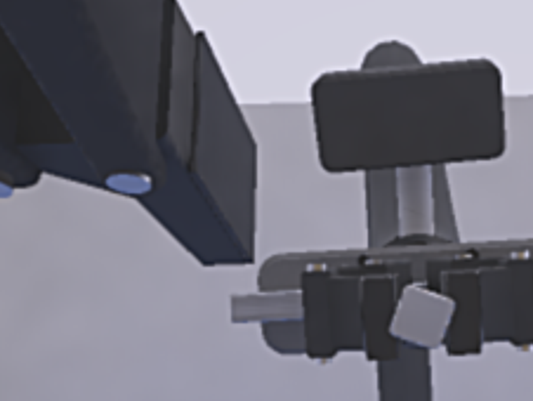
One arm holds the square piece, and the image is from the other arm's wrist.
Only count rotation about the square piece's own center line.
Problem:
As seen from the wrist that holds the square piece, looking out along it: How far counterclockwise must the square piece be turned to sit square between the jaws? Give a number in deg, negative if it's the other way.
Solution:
-23

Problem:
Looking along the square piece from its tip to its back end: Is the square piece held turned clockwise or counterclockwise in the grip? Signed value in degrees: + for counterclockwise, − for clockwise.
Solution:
-23
